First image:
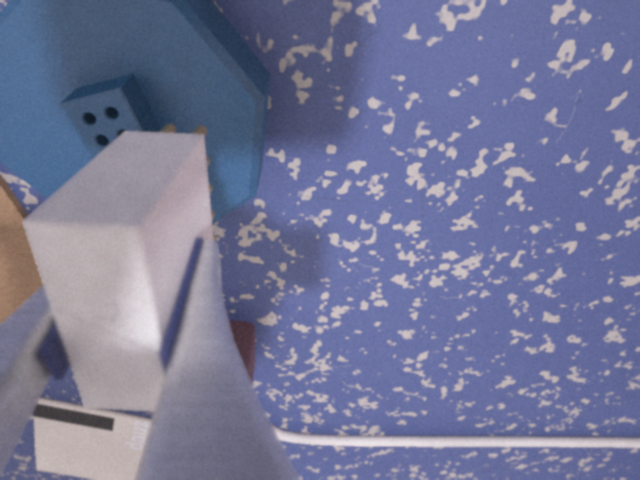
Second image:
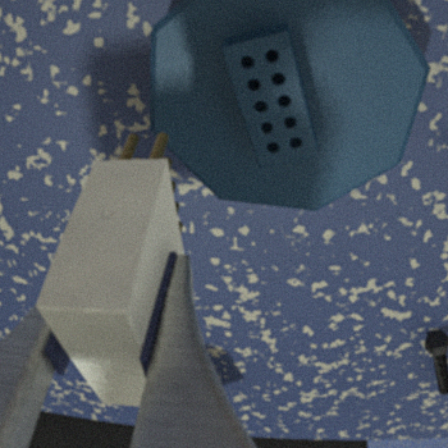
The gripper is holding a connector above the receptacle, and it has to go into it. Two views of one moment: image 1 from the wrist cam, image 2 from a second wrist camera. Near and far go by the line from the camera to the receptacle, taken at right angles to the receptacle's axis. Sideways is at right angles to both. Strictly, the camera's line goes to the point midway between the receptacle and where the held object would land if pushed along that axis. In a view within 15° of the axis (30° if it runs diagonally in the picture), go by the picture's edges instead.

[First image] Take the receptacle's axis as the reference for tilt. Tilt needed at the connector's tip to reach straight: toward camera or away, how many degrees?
Toward, 5°
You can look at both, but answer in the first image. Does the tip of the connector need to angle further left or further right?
Further left
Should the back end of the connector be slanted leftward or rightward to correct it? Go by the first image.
It should be slanted rightward.
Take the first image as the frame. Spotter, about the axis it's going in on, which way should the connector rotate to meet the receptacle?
Counterclockwise
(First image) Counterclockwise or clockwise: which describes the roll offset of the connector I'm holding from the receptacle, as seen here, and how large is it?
Clockwise, 16°.
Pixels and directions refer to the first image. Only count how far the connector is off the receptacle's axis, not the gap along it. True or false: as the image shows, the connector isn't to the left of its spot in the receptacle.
True
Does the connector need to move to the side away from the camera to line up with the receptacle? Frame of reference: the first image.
Yes
